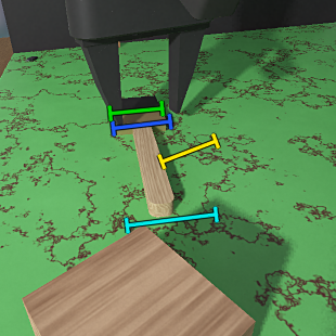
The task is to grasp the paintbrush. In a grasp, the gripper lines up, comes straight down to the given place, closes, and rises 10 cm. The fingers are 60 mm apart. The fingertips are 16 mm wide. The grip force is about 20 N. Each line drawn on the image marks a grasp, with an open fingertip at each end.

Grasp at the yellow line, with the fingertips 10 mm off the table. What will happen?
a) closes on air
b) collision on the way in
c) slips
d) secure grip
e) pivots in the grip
b
